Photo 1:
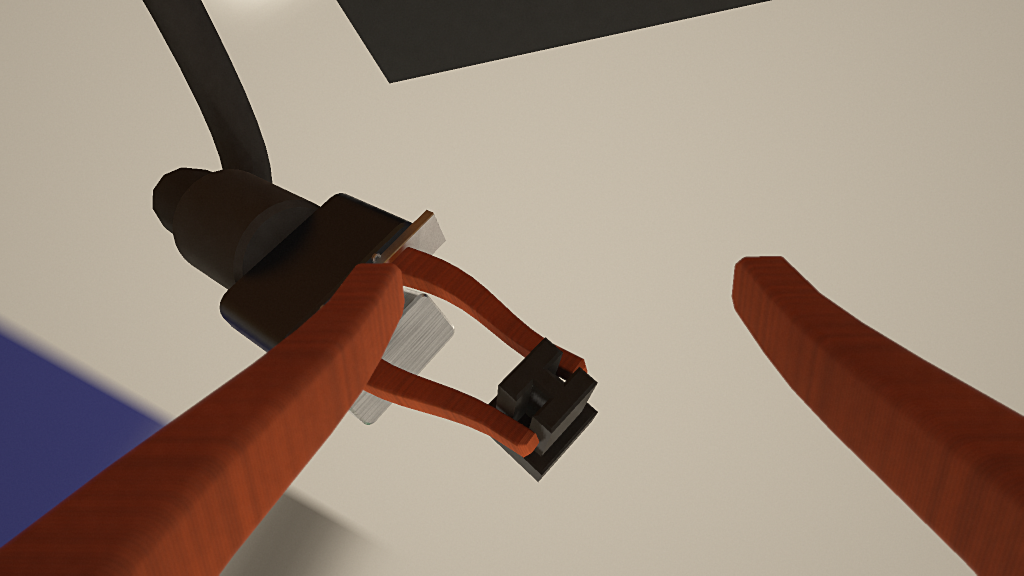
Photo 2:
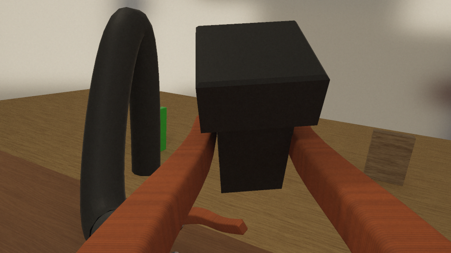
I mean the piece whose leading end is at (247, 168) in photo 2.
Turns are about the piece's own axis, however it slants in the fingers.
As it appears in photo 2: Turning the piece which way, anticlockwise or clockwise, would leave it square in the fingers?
Clockwise
